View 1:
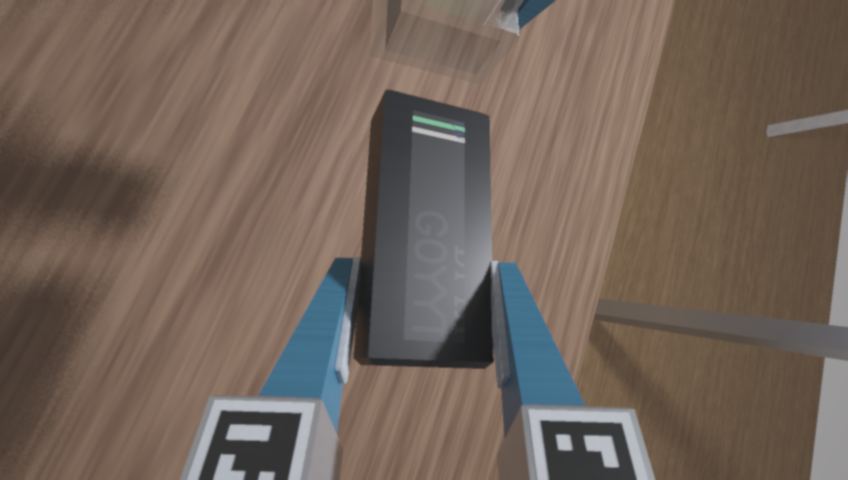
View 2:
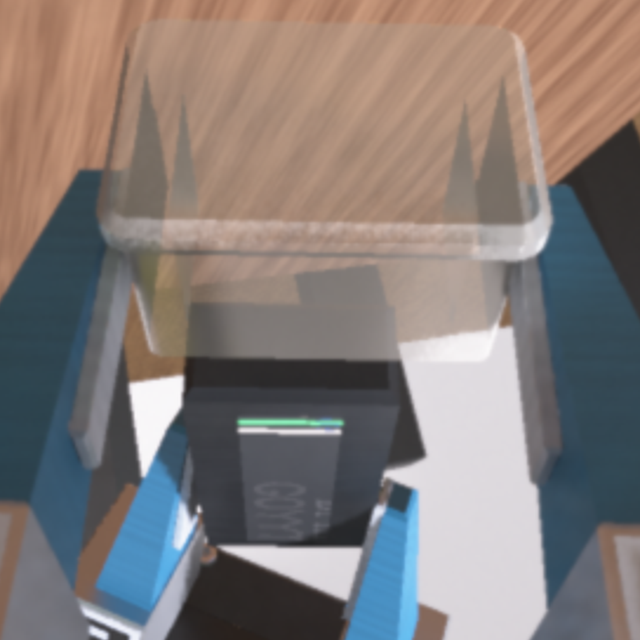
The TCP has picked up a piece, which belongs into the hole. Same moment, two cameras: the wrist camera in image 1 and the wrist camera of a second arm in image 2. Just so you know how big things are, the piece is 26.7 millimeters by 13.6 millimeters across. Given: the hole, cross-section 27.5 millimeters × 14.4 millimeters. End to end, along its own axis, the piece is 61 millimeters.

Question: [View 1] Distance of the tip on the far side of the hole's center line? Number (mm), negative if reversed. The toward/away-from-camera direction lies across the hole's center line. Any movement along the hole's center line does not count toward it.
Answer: -0.6
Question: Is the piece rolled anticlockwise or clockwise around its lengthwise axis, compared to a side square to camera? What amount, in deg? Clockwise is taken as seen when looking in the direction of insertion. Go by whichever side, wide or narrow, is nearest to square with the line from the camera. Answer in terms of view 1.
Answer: Clockwise, 20.4 degrees
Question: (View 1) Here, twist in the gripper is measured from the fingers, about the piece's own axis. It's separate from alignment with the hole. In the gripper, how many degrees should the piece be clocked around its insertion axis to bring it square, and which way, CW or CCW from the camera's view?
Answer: 20.5° CCW
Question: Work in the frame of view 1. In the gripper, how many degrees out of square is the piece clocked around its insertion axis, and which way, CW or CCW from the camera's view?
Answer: 20.5° CW
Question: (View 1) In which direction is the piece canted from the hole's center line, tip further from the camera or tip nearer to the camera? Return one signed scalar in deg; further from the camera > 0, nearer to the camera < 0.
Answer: 0.3
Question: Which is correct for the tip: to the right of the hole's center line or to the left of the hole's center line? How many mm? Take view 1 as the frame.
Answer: Left, 3.2 mm
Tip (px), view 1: (429, 113)
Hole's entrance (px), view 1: (442, 45)
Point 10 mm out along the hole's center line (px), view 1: (442, 77)
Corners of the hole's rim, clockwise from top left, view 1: (401, 11), (501, 41), (476, 74), (385, 50)
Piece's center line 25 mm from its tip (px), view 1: (426, 206)
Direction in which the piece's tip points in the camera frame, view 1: [0.03, -0.96, 0.29]
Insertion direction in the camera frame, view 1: [0.01, -0.96, 0.28]
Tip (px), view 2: (291, 347)
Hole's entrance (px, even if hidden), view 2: (320, 264)
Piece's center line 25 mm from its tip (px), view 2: (289, 425)
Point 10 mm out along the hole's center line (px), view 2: (318, 309)
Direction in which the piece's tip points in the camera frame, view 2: [0.03, -0.63, -0.78]
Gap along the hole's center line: 20.9 mm
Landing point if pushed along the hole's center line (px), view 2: (291, 259)
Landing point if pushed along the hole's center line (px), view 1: (430, 44)
